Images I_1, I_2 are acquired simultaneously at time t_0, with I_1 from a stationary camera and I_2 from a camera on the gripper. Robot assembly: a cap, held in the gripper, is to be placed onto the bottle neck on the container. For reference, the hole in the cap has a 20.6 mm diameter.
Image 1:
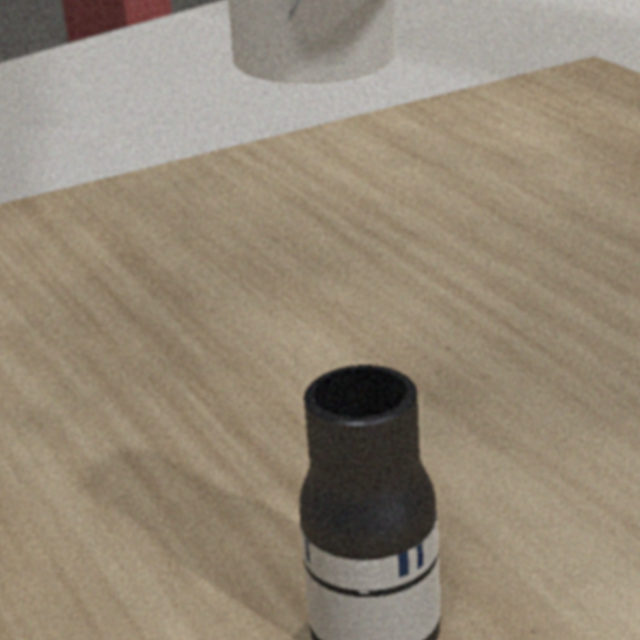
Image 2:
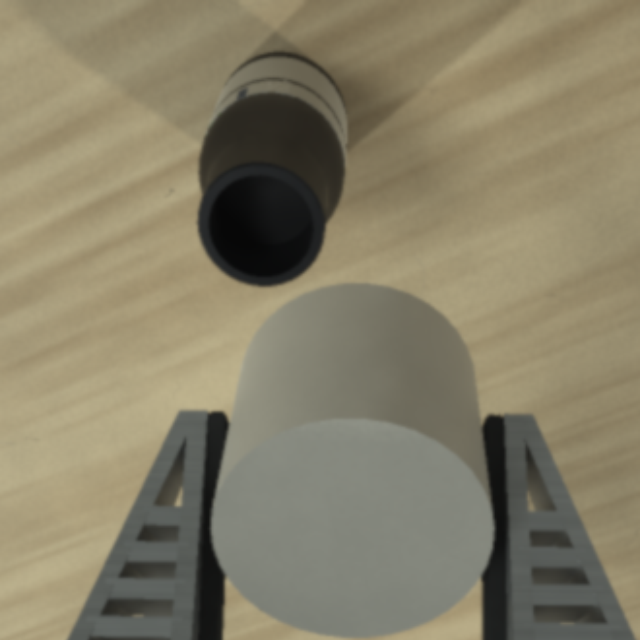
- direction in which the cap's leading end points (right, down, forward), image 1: [0.03, 0.86, 0.50]
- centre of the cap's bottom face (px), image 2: (357, 390)

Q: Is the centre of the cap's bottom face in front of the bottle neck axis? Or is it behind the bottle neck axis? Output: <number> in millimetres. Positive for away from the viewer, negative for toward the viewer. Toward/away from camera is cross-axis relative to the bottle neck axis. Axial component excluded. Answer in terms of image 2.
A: -4.8

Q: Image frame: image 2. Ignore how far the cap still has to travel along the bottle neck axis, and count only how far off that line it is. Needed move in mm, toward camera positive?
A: -4.8 mm
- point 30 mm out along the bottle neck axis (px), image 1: (349, 225)
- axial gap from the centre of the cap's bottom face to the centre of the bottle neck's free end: 52.3 mm
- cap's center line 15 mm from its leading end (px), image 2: (354, 473)
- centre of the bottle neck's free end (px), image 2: (261, 227)
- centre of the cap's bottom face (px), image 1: (313, 57)
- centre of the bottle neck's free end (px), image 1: (360, 392)

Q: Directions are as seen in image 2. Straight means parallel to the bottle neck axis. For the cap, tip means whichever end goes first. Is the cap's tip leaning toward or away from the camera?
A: It's leaning toward the camera.

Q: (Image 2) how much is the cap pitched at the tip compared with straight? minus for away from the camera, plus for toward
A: +2°
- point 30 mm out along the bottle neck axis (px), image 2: (242, 321)
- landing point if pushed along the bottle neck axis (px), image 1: (335, 351)
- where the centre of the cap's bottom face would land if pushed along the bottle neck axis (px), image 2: (359, 207)

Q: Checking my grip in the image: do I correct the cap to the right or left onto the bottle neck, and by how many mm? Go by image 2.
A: Left, 13.9 mm
